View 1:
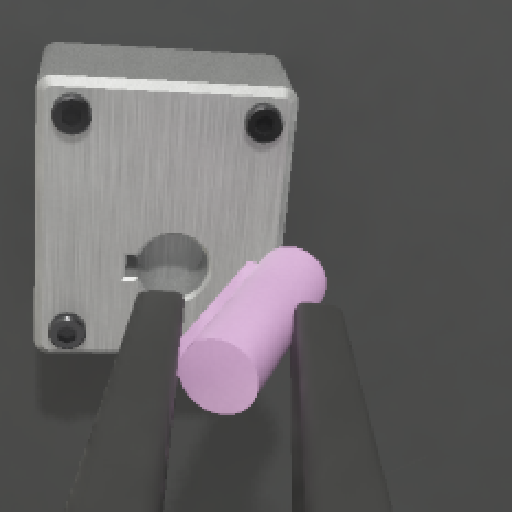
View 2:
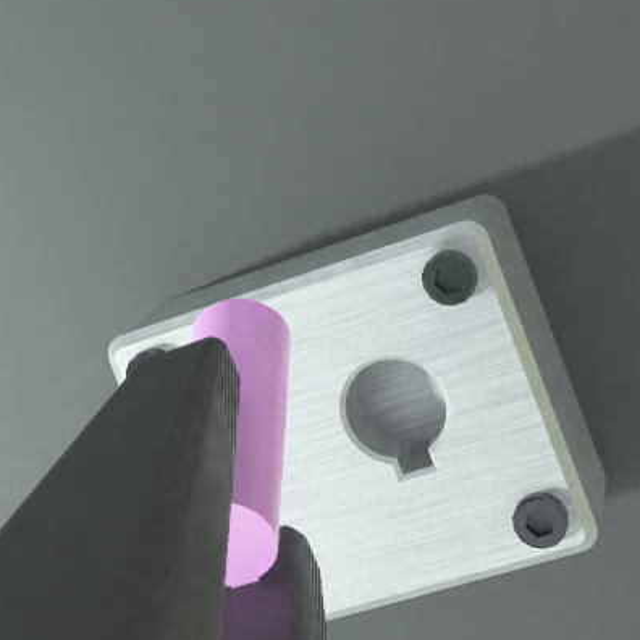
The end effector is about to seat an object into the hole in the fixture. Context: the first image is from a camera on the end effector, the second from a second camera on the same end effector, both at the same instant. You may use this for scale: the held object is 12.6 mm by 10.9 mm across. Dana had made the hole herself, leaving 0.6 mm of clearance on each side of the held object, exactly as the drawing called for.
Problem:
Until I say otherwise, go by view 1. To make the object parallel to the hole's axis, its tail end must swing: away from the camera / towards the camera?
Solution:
away

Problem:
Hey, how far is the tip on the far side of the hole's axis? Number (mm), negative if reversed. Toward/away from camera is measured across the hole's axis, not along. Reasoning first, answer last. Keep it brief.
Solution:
View 1: tip at (292, 279), hole at (172, 268)
View 2: tip at (240, 338), hole at (394, 410)
Let g be the gap along the axis, d the offset away from view 1's camera, and s the offset to the right in view 1
s ≈ 18.2 mm
In view 1 it looks 3.8 mm out along the axis: 0.45 g + 0.89 d - 0.1 s = 3.8
In view 2 it looks 2.1 mm out along the axis: 0.32 g - 0.86 d - 0.4 s = 2.1
Solving: g = 19.6 mm, d = -3.6 mm
So: -3.6

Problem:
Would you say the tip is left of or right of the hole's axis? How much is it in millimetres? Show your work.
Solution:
Tip at (292, 279), hole at (172, 268)
Gap along the axis ≈ 19.3 mm
Pushed straight in, it lands at (275, 226)
Its miss has a component of 108.9 px right
Scale that way ≈ 6.0 px/mm
Offset = 108.9 / 6.0 = 18.2 mm
So: right, 18.2 mm

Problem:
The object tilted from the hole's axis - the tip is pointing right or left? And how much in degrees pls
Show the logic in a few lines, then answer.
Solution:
Tip at (292, 279)
30 mm back along its center line: (220, 374)
If it were straight, that would be at (326, 387)
The difference has a component of 101.0 px left
At about 7.84 px/mm, that's 101.0 / 7.84 = 12.9 mm
Its tail end leans asin(12.9 / 30) = 25° that way, so its tip points right
So: right, 25°
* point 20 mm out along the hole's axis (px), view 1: (179, 327)
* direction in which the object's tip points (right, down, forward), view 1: [0.30, -0.37, 0.88]
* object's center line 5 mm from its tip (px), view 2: (237, 368)
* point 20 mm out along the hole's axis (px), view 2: (363, 462)
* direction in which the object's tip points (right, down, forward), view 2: [0.08, -0.54, 0.84]
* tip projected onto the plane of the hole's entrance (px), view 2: (281, 299)

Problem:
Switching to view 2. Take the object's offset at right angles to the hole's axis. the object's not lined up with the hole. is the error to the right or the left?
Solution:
to the left

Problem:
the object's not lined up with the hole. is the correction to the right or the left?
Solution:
to the right
